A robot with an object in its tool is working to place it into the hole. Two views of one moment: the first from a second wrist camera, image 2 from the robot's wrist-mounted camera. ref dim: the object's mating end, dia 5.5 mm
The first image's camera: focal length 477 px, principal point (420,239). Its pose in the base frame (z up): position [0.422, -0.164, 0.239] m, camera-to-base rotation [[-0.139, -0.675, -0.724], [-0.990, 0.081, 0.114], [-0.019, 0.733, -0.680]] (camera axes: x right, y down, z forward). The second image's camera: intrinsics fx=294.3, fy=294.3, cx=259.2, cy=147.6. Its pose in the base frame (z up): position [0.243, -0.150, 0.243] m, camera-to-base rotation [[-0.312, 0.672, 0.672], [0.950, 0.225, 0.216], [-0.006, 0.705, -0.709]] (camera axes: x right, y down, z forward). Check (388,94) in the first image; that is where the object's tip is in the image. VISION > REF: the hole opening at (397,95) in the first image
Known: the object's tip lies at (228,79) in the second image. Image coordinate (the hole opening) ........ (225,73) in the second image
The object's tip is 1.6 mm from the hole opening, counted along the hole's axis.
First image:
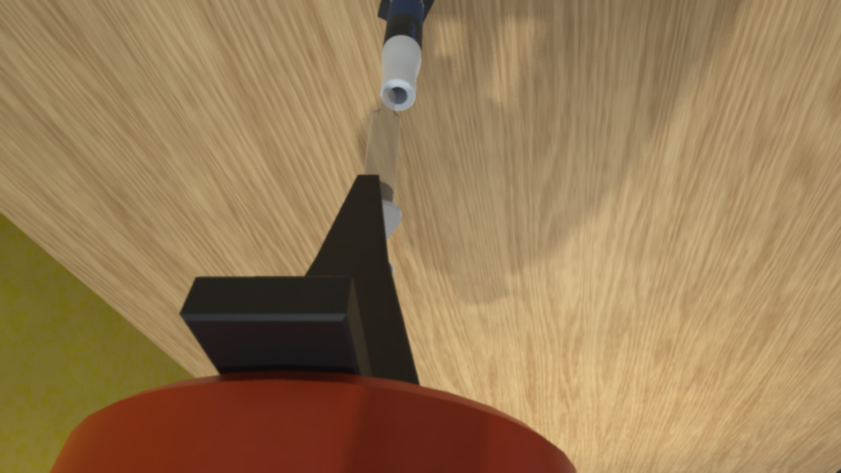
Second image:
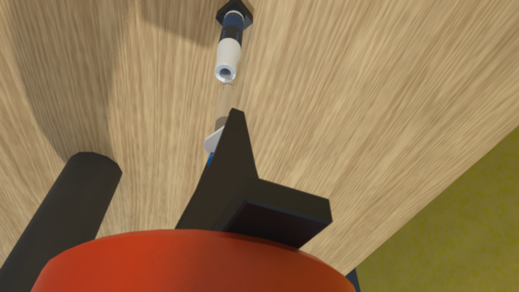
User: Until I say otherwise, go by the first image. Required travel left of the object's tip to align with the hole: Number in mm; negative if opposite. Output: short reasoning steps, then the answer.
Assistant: Tip at (388,94), hole at (397,95)
Gap along the axis ≈ 1.6 mm
Pushed straight in, it lands at (388,91)
Its miss has a component of 9.4 px left
Scale that way ≈ 2.88 px/mm
Offset = 9.4 / 2.88 = 3.3 mm
Answer: -3.3
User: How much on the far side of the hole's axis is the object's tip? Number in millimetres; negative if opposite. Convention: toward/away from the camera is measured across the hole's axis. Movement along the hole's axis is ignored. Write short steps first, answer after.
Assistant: The first image: tip at (388,94), hole at (397,95)
The second image: tip at (228,79), hole at (225,73)
Let g be the gap along the axis, d the offset away from the first image's camera, and s the offset to the right in the first image
s ≈ -3.3 mm
In the first image it looks -0.2 mm out along the axis: 0.51 g + 0.86 d + 0.02 s = -0.2
In the second image it looks 2.7 mm out along the axis: 0.52 g - 0.8 d - 0.31 s = 2.7
Solving: g = 1.6 mm, d = -1.1 mm
Answer: -1.1
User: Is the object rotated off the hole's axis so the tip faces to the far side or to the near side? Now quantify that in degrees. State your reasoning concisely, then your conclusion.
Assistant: Tip at (388,94)
30 mm back along its center line: (382,153)
If it were straight, that would be at (382,146)
The difference has a component of 7.7 px to the far side
At about 2.67 px/mm, that's 7.7 / 2.67 = 2.9 mm
Its back end leans asin(2.9 / 30) = 6° that way, so its tip points to the near side
Answer: near side, 6°
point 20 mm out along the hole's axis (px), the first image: (394,128)
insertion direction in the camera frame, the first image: [0.02, -0.73, 0.68]
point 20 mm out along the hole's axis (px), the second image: (221,92)
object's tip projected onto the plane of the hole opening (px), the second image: (229,77)
